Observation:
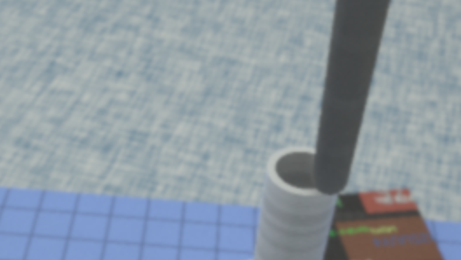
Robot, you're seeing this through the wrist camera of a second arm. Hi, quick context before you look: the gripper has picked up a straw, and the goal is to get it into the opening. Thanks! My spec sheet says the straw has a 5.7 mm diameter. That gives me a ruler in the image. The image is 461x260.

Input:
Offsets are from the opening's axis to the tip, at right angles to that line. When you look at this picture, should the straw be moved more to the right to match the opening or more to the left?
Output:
left
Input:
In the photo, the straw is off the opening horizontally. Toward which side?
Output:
The right side
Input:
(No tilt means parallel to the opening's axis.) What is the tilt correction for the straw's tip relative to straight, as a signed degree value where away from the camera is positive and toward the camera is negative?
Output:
-24°
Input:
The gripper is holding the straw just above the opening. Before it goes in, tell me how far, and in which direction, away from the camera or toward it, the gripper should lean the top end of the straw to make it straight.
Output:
24 degrees, away from the camera
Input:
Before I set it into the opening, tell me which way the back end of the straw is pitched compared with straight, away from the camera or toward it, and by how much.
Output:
Toward the camera by 24°
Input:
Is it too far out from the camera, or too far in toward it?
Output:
Too far in toward the camera, 2.4 mm.
